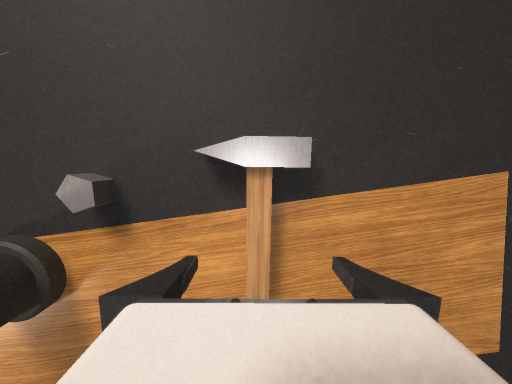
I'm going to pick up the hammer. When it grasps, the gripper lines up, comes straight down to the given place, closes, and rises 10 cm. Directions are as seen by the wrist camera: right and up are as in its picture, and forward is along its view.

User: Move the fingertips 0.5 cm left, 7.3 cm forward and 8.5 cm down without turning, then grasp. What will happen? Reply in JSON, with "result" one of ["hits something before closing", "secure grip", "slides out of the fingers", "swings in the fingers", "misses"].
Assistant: {"result": "swings in the fingers"}

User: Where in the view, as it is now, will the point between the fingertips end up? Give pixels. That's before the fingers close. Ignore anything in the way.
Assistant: (257, 314)

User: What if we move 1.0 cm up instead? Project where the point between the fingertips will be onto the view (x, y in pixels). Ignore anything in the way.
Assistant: (265, 248)

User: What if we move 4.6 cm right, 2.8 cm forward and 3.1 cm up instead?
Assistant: (315, 215)

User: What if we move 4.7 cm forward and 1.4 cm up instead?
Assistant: (263, 230)

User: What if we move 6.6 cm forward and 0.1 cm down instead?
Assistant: (262, 241)

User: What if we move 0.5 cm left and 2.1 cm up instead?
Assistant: (259, 233)

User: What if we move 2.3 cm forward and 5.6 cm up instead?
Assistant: (264, 187)

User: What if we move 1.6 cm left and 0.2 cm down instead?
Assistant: (243, 265)
